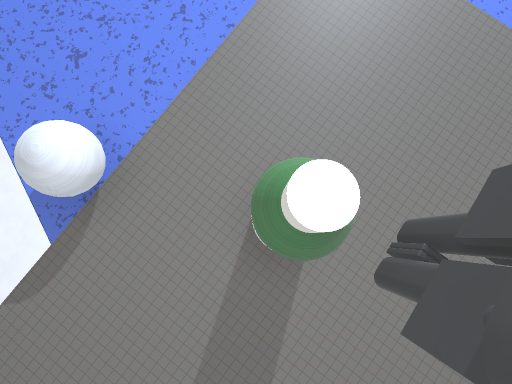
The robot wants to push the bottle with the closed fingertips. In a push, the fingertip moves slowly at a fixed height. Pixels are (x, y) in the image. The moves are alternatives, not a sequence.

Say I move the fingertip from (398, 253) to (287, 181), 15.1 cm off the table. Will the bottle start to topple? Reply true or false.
true

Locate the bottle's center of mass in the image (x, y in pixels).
(292, 214)

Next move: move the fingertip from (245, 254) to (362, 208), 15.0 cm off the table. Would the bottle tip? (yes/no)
yes
